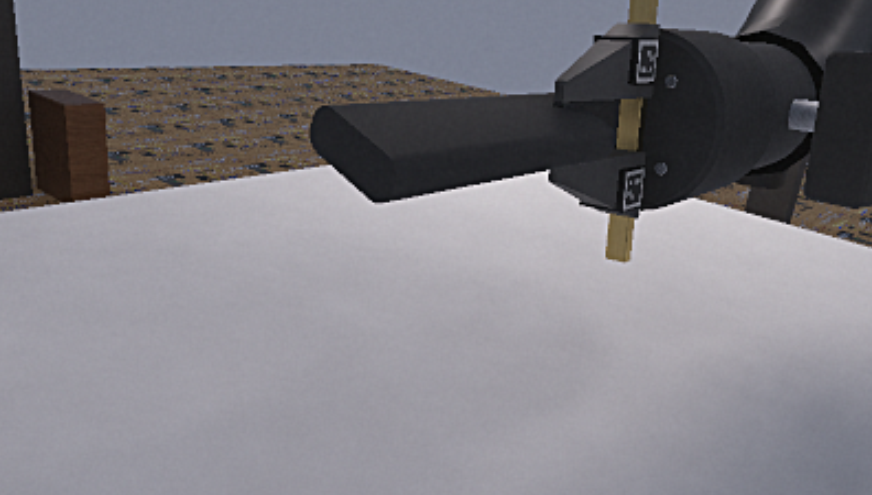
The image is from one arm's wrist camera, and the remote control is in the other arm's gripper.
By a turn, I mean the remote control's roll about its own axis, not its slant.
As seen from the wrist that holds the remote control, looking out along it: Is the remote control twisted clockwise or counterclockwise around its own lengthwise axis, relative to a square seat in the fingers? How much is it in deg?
26.0° counterclockwise
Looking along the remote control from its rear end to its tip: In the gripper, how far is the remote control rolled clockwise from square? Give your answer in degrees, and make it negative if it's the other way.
-26.0
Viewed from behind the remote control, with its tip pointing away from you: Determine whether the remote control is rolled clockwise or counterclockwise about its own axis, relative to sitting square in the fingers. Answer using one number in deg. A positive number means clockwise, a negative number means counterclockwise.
-26.0
